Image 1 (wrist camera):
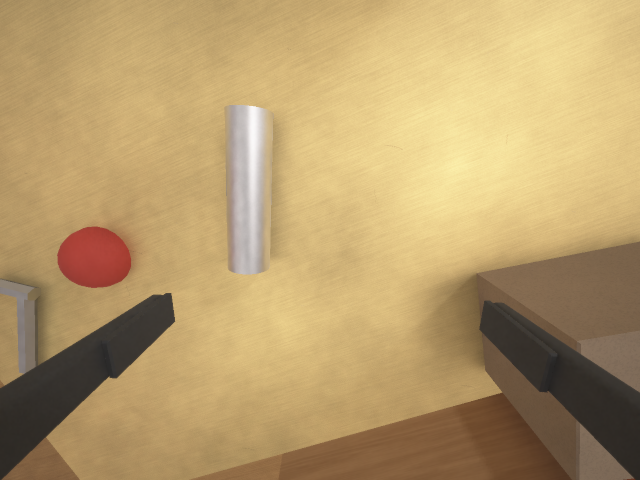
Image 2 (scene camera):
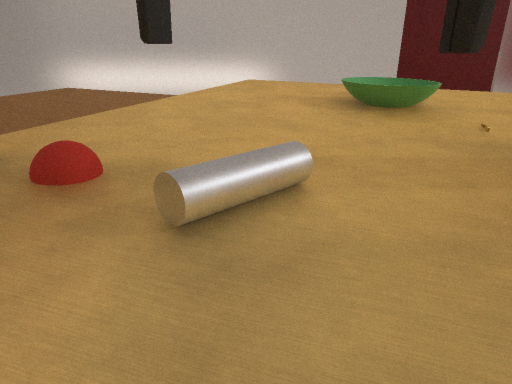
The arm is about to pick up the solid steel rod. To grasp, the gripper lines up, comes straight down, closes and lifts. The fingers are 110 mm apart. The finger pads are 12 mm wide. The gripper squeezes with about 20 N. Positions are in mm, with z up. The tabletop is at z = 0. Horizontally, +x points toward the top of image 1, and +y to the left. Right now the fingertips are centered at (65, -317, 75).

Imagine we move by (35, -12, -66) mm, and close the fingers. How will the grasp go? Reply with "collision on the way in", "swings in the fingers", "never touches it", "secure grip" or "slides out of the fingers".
collision on the way in

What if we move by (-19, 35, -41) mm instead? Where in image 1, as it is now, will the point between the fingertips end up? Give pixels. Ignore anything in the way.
(258, 303)

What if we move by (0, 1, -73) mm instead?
(325, 251)
